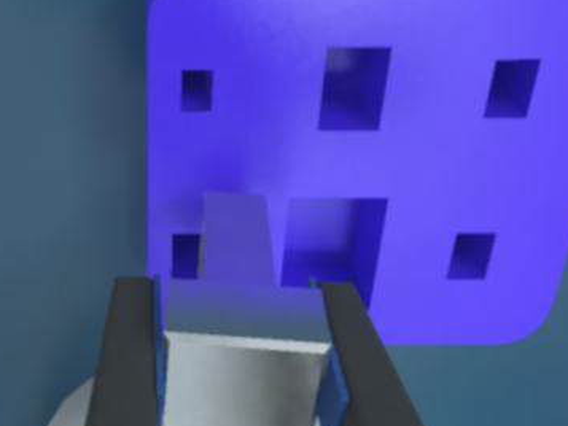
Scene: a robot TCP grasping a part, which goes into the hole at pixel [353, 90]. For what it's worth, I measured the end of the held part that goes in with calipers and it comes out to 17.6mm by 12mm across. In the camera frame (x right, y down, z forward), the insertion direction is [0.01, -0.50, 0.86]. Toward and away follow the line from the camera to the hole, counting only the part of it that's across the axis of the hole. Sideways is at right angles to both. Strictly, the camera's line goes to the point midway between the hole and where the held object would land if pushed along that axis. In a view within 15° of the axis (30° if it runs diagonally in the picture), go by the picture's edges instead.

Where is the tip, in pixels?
[231, 230]

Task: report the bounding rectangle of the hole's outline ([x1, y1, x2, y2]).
[317, 46, 392, 131]

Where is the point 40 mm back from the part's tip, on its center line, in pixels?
[237, 370]

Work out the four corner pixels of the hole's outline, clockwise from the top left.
[326, 47], [392, 46], [379, 130], [317, 131]

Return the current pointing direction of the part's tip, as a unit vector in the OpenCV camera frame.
[0.08, -0.51, 0.86]

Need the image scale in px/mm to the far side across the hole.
4.5

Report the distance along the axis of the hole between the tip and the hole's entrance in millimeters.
8.8 mm

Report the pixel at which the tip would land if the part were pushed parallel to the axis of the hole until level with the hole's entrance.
[227, 206]

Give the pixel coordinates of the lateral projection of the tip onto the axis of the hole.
[364, 110]

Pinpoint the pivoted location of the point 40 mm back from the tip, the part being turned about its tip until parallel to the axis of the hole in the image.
[255, 370]

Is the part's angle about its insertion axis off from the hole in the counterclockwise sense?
No.

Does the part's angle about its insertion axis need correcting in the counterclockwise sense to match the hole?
Yes.

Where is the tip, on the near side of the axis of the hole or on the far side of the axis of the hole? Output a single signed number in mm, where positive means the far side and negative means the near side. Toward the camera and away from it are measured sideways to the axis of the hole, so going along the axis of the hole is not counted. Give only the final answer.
17.3

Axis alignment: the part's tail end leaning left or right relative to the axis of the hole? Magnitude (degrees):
Left, 4 degrees

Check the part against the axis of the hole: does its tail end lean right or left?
Left

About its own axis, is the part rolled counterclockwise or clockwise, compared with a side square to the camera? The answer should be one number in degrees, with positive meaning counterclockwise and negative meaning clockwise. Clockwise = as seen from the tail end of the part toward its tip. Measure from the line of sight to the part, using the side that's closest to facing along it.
-7

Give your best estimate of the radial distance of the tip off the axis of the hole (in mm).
35.5 mm
